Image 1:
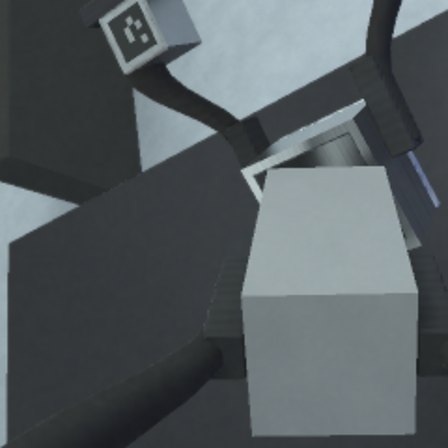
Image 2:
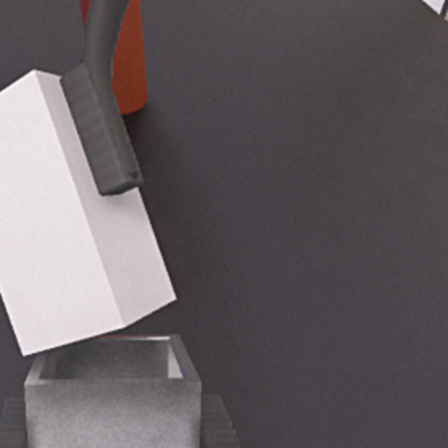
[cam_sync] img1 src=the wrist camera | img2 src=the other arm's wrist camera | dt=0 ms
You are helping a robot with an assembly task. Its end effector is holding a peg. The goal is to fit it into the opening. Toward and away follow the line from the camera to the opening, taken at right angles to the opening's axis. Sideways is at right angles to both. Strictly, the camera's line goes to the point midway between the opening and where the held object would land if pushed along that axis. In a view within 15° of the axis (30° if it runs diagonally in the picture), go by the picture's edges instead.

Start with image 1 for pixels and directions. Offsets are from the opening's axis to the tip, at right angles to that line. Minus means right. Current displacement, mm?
-1.8 mm

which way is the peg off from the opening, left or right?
right

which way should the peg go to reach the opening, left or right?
left

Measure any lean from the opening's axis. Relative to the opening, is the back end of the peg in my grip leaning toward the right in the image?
Yes

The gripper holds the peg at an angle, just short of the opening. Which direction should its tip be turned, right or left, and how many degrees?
Right, 16 degrees

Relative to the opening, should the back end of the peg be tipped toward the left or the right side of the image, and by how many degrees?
Toward the left side, 16 degrees

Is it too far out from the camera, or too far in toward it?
Too far in toward the camera, 1.2 mm.

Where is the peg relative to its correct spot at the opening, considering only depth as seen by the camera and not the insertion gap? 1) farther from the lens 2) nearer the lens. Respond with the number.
2

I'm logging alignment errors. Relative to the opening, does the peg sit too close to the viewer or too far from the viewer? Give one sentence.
It sits too close to the viewer.

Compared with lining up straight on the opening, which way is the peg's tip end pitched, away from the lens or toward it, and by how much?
Away from the lens, 13°

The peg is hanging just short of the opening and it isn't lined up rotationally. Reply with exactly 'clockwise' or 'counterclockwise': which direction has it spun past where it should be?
clockwise

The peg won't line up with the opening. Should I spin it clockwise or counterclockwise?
Spin it 29° counterclockwise.

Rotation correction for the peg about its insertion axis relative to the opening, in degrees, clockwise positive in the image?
-29
